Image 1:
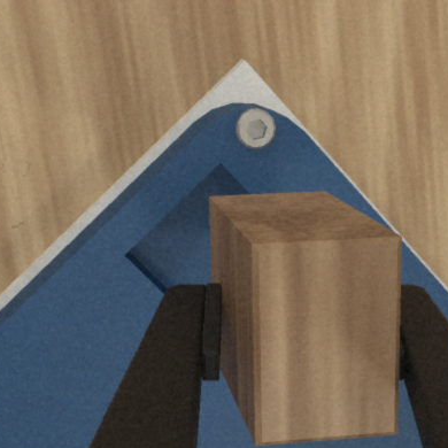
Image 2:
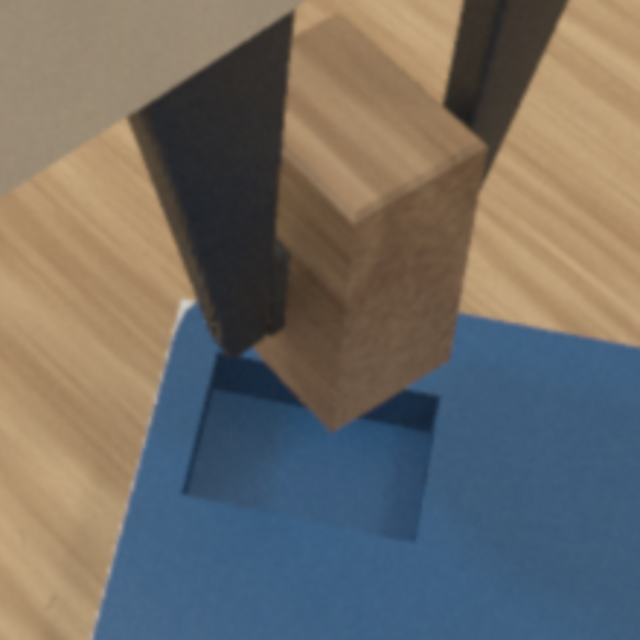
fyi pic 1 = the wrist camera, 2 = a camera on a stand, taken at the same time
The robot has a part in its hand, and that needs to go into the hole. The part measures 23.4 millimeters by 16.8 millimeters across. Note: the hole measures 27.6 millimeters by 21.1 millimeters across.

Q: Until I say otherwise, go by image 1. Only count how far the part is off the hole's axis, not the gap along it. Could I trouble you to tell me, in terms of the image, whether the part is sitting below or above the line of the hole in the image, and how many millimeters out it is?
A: Above, 4 mm
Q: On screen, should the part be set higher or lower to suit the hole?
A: lower
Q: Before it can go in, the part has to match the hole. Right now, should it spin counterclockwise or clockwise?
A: counterclockwise
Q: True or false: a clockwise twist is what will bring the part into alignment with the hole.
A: False
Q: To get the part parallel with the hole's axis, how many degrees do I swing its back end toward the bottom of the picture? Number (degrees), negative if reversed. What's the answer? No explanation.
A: 2
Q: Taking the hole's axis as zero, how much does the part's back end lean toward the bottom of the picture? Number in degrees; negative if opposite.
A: -2
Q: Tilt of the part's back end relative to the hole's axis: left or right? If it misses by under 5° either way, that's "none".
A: none
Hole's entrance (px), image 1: (230, 269)
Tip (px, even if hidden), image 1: (267, 272)
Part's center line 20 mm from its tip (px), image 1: (296, 306)
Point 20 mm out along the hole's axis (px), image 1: (254, 303)
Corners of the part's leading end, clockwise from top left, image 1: (213, 200), (319, 195), (319, 341), (217, 348)
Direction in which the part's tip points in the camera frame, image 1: [-0.16, -0.25, 0.95]
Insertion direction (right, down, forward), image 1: [-0.18, -0.29, 0.94]
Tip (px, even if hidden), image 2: (325, 331)
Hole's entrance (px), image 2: (313, 444)
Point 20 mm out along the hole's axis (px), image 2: (329, 347)
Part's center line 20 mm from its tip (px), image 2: (336, 218)
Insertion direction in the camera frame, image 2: [0.00, 0.59, 0.81]
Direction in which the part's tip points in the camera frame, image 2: [0.03, 0.61, 0.79]
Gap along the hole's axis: 0.017 m
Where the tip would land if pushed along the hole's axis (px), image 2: (312, 412)
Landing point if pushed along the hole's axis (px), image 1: (247, 246)
